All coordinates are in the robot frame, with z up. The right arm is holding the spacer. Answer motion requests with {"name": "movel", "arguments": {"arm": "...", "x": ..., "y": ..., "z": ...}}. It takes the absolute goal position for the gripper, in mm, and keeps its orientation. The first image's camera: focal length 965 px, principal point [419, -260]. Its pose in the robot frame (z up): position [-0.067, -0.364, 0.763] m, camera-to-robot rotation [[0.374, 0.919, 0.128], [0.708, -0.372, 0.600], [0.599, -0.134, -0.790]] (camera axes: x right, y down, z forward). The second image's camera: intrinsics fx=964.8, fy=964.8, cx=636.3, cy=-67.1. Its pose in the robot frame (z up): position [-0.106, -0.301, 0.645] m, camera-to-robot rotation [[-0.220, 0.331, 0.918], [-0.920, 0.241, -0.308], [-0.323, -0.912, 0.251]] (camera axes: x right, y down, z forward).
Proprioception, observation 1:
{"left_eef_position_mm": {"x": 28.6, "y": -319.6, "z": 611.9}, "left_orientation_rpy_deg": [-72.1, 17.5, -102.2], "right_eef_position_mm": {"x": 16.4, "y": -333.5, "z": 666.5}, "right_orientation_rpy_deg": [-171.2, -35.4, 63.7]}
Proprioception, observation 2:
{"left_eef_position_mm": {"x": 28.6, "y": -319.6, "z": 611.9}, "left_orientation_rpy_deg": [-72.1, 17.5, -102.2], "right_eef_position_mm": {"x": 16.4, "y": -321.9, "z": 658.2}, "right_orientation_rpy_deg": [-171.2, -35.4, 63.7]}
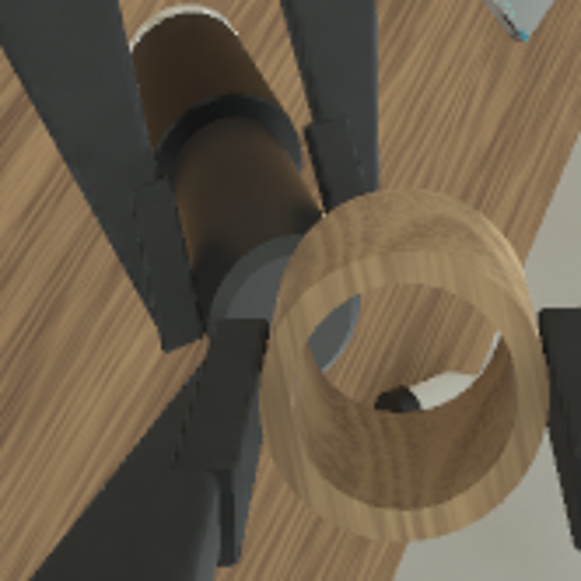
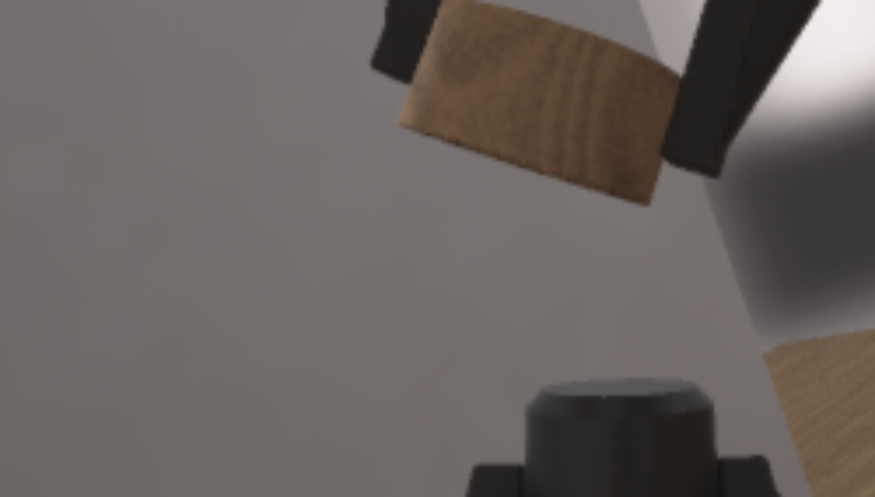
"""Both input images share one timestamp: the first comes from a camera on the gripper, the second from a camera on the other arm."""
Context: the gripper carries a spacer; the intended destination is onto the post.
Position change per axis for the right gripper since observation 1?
{"x": 0.0, "y": 11.6, "z": -8.3}
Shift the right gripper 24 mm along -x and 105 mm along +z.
{"name": "movel", "arguments": {"arm": "right", "x": -7.6, "y": -321.9, "z": 763.2}}
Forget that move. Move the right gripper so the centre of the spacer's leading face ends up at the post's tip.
{"name": "movel", "arguments": {"arm": "right", "x": 25.1, "y": -326.7, "z": 629.1}}
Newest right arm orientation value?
[-171.2, -35.4, 63.7]
